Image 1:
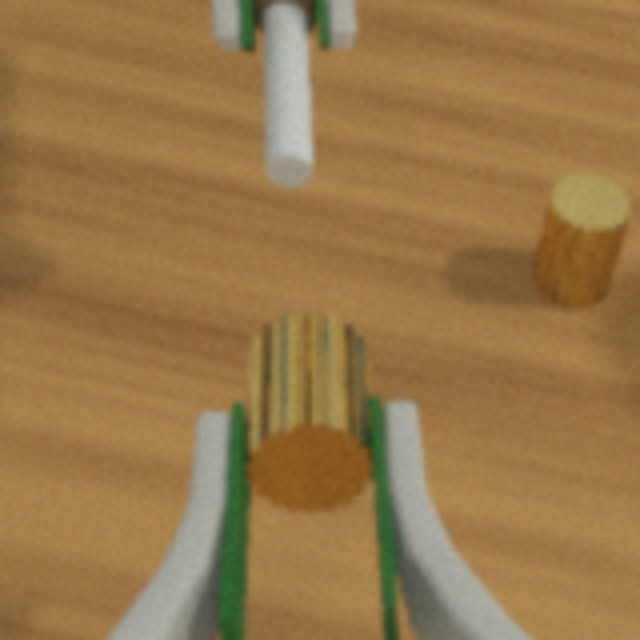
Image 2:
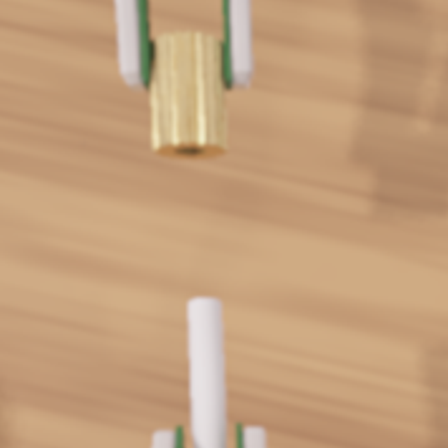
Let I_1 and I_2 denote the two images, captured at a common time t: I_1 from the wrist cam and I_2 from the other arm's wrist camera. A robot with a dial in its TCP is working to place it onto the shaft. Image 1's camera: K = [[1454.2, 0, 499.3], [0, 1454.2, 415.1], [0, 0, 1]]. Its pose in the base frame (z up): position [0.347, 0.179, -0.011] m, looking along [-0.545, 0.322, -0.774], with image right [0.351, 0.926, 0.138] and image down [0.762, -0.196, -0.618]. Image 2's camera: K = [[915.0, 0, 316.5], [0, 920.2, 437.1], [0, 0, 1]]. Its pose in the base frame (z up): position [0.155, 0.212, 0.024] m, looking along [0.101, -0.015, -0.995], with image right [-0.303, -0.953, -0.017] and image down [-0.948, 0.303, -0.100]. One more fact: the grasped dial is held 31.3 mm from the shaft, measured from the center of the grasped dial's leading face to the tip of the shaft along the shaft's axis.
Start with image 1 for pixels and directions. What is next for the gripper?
Swing the dial's tail end 14° to the far side, pivoting on its leading end. Move the dial 1.8 mm left. Then push it straight on.
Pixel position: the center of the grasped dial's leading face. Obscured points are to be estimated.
(309, 356)
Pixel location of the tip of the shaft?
(289, 172)
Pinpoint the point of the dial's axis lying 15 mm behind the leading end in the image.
(309, 439)
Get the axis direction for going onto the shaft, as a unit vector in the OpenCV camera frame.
[-0.10, -0.83, 0.55]
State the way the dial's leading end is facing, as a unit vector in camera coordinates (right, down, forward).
[-0.10, -0.67, 0.73]
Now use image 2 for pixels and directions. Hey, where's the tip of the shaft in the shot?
(205, 303)
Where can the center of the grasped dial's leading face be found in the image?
(190, 151)
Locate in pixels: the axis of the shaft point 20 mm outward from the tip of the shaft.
(201, 204)
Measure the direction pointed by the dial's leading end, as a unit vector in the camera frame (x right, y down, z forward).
[0.03, 1.00, 0.06]
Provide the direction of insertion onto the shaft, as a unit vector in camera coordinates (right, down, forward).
[0.06, 0.98, -0.18]
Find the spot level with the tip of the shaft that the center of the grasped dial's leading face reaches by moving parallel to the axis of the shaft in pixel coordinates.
(195, 303)
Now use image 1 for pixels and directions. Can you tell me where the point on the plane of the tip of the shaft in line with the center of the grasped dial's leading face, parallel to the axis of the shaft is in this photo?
(302, 171)
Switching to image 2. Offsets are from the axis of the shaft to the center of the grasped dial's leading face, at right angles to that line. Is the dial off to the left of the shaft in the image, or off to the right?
It's off to the left.
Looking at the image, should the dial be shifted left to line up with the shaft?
No
